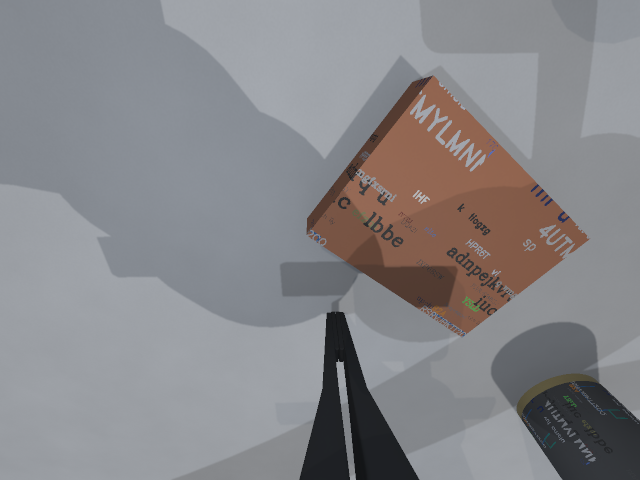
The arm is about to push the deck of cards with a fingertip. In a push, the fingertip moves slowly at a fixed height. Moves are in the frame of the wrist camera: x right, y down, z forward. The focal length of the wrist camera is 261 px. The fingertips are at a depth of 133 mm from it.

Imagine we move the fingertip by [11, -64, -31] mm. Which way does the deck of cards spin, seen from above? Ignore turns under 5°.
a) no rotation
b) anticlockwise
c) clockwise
c

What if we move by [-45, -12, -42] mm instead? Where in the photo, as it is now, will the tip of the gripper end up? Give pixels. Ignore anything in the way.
[213, 319]

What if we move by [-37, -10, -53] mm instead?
[222, 334]
